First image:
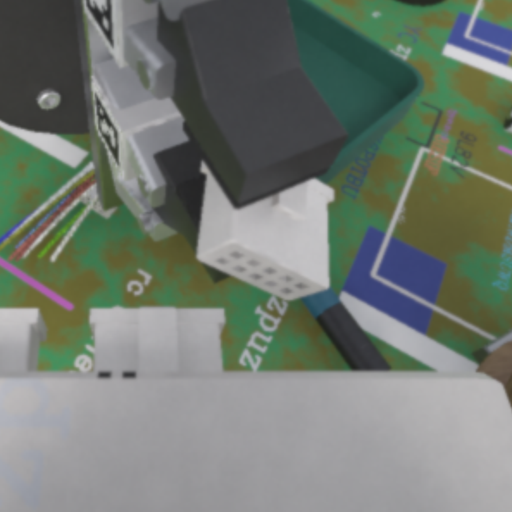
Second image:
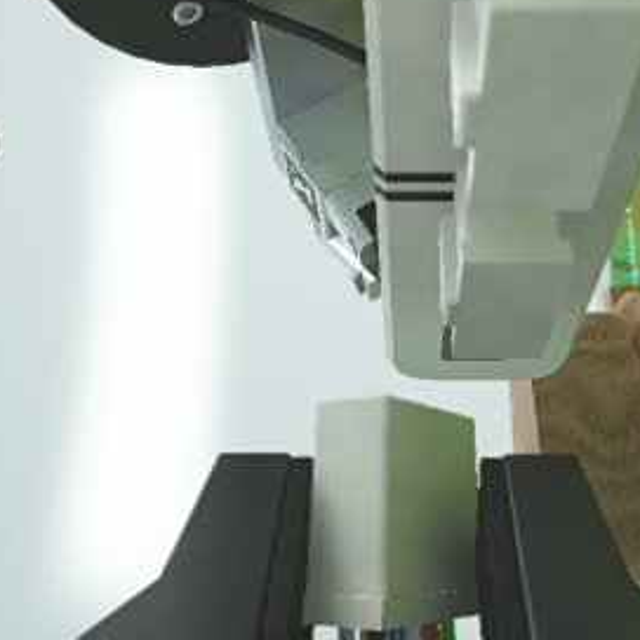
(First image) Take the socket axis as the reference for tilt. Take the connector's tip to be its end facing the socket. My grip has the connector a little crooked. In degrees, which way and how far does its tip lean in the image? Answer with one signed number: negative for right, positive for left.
10°
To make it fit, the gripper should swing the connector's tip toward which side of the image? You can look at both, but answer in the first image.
Right
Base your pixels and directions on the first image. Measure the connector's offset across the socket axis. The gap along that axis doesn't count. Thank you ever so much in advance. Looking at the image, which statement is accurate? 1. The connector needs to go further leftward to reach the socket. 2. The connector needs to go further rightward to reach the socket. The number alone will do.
2
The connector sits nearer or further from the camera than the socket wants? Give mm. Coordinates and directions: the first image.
Nearer, 13.0 mm.
